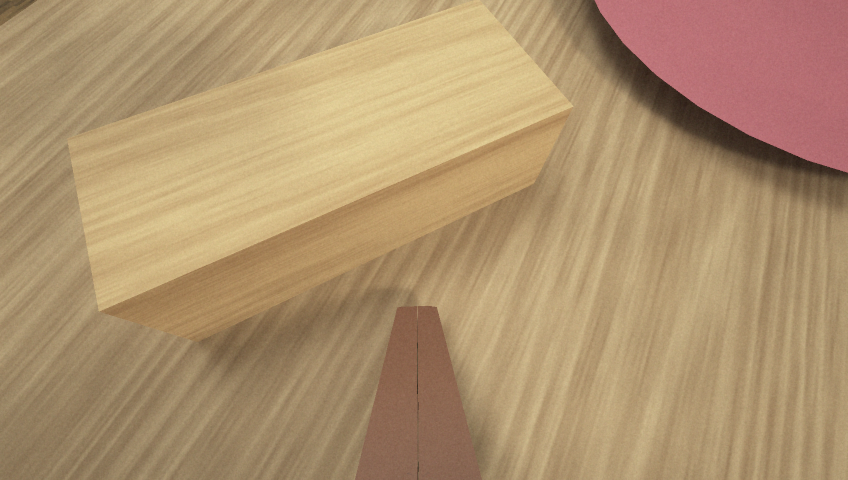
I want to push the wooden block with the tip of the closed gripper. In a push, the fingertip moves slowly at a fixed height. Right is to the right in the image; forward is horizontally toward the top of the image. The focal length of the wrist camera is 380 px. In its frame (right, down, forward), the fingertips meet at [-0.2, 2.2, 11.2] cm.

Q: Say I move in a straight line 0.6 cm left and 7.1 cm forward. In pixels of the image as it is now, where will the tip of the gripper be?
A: [401, 124]

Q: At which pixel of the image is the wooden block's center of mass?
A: [342, 165]

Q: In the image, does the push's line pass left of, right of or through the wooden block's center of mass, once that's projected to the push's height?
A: Right of it

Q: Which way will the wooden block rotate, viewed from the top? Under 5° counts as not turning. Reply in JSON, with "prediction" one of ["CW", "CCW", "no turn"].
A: {"prediction": "CCW"}

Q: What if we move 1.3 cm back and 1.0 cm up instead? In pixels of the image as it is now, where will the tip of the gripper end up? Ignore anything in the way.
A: [416, 356]

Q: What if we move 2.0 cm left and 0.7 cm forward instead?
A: [349, 292]
